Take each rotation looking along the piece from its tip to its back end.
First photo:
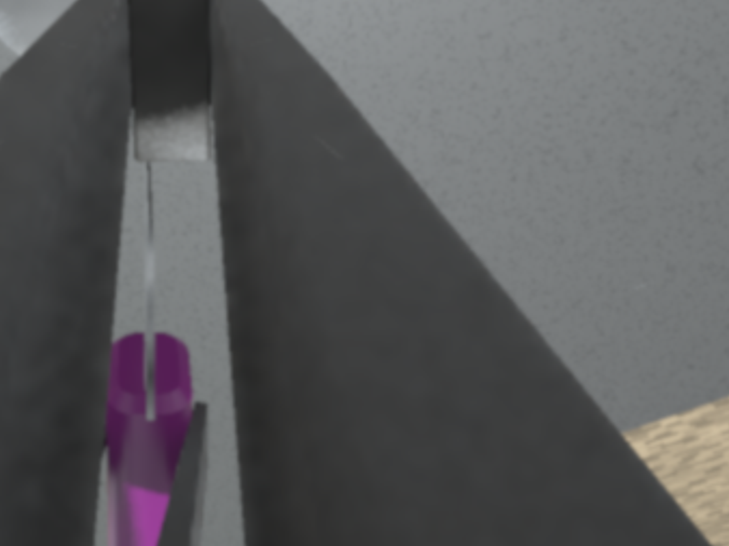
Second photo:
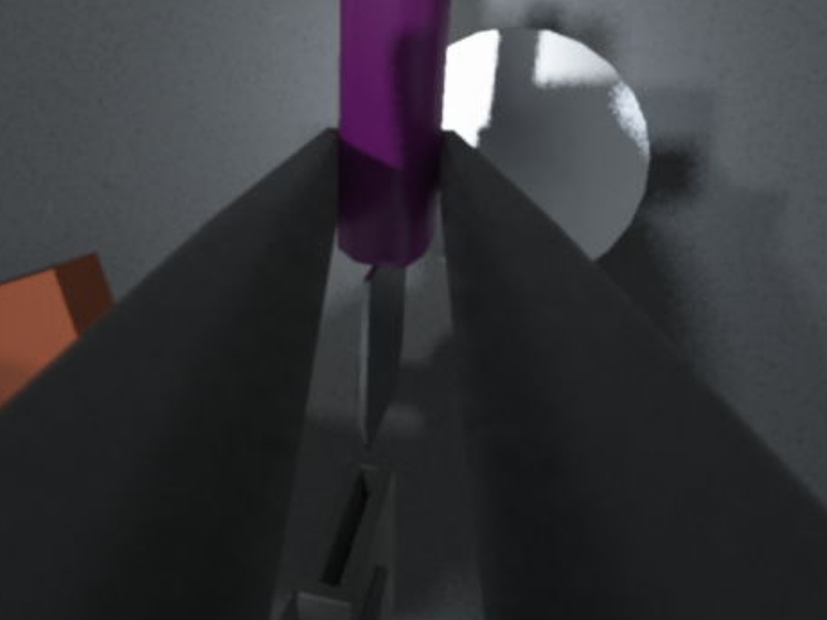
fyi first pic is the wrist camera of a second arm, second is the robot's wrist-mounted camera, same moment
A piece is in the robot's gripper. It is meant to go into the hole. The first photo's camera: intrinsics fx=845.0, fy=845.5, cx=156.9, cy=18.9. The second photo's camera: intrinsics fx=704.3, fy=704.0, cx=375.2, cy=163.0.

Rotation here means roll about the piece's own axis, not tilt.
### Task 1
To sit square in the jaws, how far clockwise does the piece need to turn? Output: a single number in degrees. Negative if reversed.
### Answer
14
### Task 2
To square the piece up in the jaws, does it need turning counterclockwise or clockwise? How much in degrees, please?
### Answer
Clockwise, 14 degrees
